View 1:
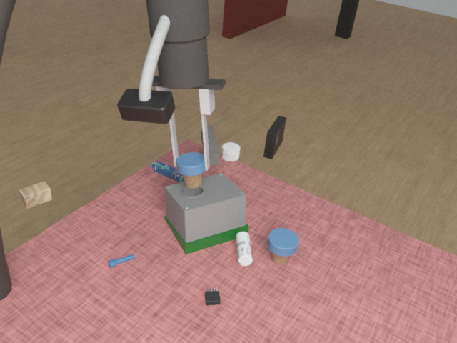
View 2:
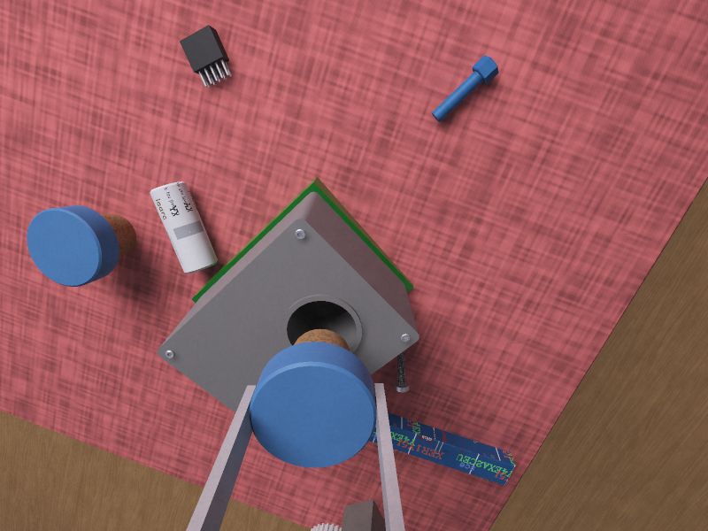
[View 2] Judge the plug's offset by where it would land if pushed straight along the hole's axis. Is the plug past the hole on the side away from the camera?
Yes

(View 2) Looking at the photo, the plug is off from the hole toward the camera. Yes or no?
No

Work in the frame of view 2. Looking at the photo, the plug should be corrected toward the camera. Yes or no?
Yes

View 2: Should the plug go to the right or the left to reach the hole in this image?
The left

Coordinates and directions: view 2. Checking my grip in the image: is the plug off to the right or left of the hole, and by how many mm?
Right, 1.2 mm

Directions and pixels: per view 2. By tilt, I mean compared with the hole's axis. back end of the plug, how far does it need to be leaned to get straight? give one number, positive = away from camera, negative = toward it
+5°
